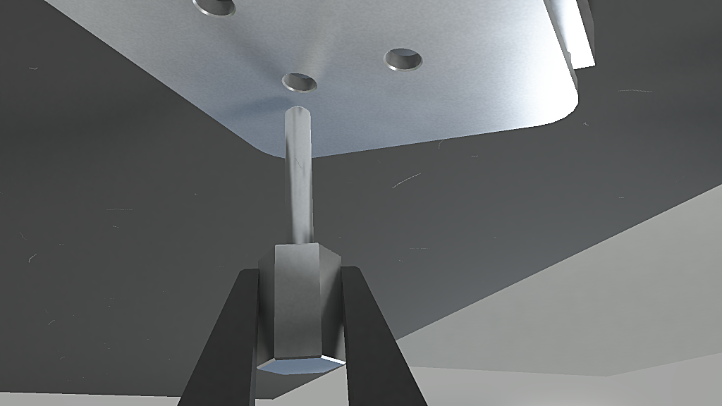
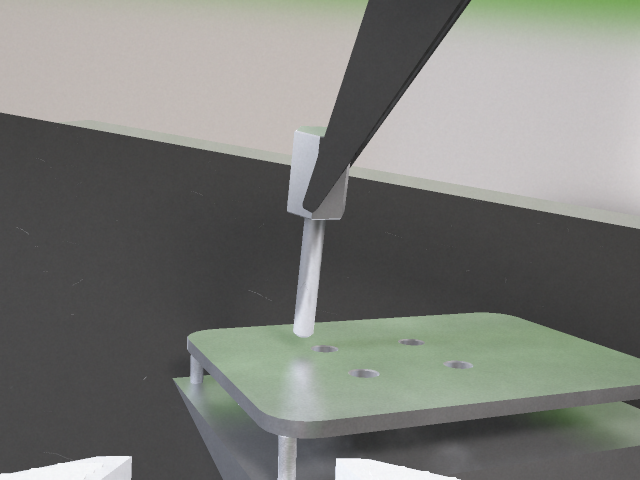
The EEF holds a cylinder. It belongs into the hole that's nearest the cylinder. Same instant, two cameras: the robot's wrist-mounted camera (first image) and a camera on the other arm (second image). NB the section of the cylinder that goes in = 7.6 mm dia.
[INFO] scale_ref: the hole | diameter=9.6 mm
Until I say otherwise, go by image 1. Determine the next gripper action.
Tilt the cylinder's tail end 9° left and 7° away from the camera, pivoting on its tip. Move the cylinder 1 mm left and 8 mm toward the camera. Then slide it straight in.

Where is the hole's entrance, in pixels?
[299, 83]

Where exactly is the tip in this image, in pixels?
[297, 111]

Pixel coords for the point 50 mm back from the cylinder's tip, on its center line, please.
[299, 265]

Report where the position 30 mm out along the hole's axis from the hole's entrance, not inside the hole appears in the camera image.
[282, 176]

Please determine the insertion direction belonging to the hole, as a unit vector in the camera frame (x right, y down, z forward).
[0.12, -0.93, 0.35]

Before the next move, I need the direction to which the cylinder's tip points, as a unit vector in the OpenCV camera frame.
[-0.06, -0.89, 0.45]

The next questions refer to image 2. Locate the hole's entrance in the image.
[324, 348]

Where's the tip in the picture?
[302, 334]

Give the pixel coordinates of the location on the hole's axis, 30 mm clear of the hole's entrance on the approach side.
[326, 268]

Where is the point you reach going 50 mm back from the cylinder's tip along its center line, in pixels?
[316, 205]

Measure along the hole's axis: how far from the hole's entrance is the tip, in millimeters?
5 mm

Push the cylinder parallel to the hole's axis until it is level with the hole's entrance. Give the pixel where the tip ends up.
[302, 347]

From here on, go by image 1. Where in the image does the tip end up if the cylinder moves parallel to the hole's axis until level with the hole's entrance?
[300, 98]

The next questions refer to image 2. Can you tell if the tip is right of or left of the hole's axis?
left

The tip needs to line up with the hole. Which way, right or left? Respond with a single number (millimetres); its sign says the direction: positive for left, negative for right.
-8
